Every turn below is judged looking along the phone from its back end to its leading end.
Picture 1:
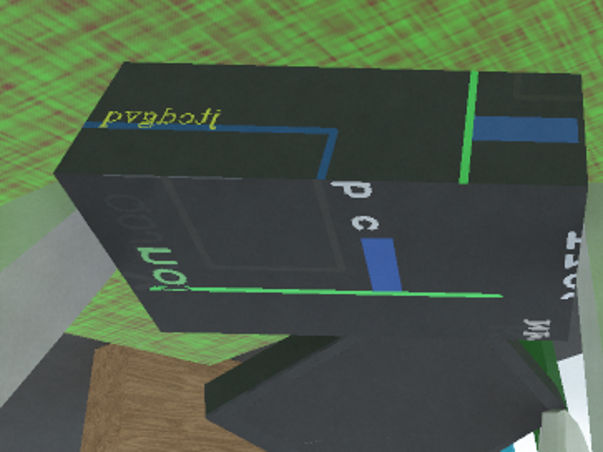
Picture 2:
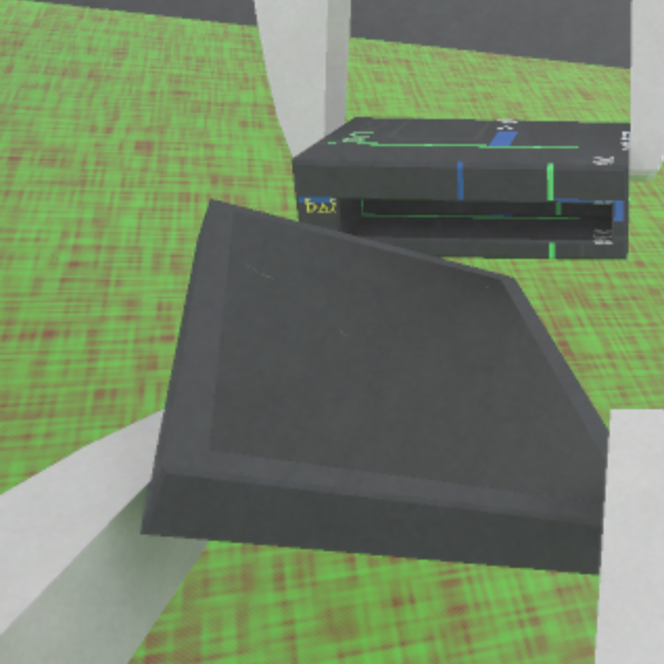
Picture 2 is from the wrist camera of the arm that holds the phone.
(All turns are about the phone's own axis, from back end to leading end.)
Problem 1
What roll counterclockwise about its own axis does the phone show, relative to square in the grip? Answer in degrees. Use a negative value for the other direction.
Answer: -23

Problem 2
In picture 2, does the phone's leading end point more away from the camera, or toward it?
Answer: away
